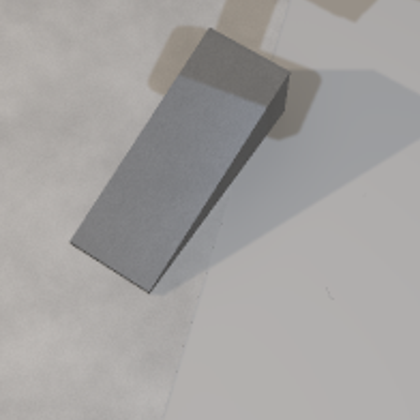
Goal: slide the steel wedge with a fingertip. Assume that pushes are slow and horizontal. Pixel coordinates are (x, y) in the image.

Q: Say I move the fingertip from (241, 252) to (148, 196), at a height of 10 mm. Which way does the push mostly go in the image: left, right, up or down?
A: left

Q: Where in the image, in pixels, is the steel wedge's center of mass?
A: (199, 138)

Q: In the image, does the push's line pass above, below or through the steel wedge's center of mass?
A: Below it

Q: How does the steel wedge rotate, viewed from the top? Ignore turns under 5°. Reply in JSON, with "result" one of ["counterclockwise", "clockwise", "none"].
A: {"result": "clockwise"}
